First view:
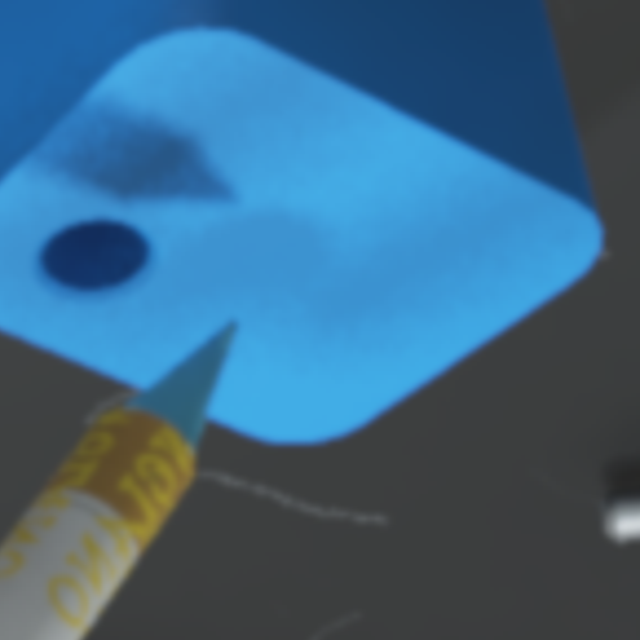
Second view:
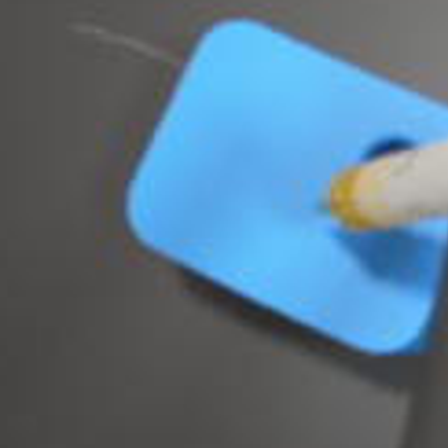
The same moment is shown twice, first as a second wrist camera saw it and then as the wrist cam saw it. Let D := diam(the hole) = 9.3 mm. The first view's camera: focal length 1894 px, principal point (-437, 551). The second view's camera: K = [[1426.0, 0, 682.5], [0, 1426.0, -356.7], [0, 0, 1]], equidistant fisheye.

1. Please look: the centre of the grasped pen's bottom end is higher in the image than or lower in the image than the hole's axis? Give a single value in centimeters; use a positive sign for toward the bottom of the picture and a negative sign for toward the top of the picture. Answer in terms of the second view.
0.7

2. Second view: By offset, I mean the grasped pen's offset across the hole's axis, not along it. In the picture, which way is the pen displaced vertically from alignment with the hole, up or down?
Down

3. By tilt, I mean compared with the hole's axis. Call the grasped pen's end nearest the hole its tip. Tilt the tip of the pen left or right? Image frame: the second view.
Right

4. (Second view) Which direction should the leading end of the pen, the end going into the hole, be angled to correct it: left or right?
right

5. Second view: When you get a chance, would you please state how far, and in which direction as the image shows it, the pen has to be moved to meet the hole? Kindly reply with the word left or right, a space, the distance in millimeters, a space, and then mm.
right 9 mm

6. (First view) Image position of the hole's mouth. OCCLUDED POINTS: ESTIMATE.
(95, 261)

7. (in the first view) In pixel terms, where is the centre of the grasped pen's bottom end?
(234, 324)

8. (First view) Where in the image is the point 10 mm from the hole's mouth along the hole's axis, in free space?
(100, 349)

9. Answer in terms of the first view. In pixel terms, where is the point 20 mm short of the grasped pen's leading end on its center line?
(120, 482)

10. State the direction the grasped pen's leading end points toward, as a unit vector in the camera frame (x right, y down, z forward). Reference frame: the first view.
[0.60, -0.66, 0.46]

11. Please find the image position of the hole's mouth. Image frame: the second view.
(394, 170)

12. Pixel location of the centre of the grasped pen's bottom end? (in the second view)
(316, 208)

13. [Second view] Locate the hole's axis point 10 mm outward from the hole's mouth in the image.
(383, 161)

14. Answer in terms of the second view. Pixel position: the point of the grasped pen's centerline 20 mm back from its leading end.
(368, 196)

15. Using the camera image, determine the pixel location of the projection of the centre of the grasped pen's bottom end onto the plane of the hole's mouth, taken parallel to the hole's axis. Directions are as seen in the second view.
(332, 216)

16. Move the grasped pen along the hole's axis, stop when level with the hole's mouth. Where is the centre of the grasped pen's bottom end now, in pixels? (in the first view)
(222, 217)
